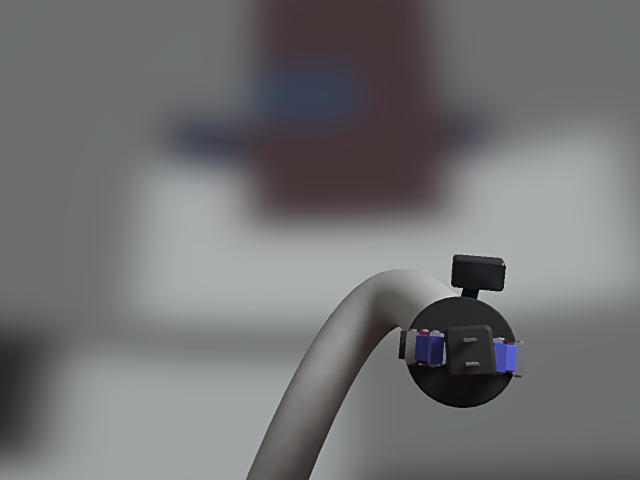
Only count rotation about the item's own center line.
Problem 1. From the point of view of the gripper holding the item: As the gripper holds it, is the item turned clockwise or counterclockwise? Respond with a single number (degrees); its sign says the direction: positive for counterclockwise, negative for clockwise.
-10.5
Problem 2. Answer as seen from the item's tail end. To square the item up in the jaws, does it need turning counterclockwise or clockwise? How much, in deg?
Counterclockwise, 10.5 degrees
